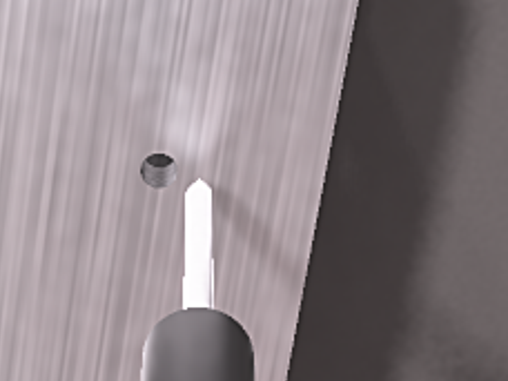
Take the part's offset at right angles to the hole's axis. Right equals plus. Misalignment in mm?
2.9 mm
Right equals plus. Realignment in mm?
-2.9 mm
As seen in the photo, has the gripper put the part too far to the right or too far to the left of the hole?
It has put it too far to the right.
